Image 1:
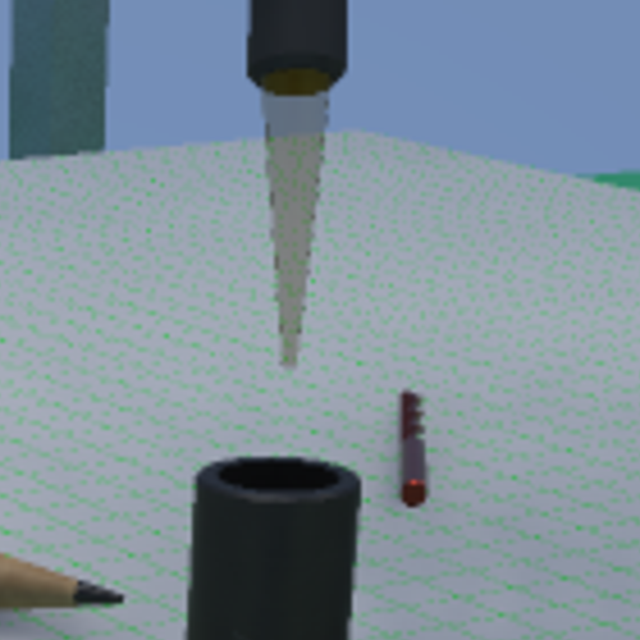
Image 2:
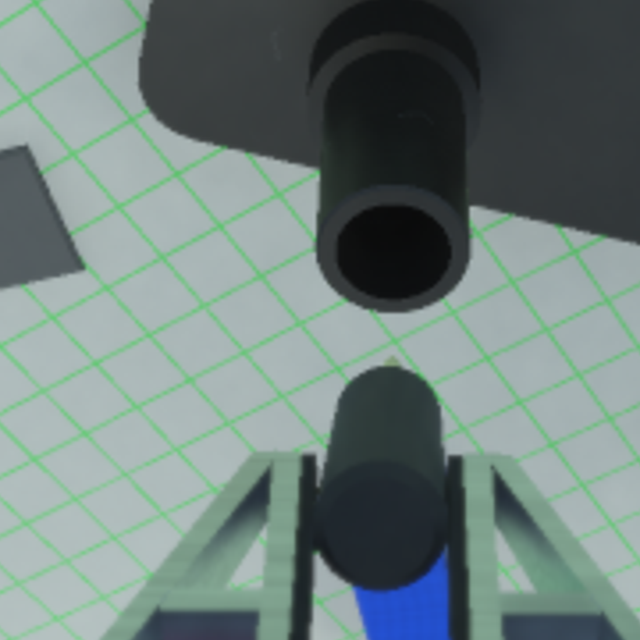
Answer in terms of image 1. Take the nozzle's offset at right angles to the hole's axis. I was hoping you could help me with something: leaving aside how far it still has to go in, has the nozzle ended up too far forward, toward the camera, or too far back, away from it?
forward
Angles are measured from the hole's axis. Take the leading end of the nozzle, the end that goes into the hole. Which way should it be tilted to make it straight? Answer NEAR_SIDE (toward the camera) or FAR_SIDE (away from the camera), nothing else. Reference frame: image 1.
FAR_SIDE
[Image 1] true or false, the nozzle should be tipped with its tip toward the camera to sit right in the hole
false
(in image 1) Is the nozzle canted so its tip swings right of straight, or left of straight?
Right
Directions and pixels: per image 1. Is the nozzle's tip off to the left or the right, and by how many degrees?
The right, 2°
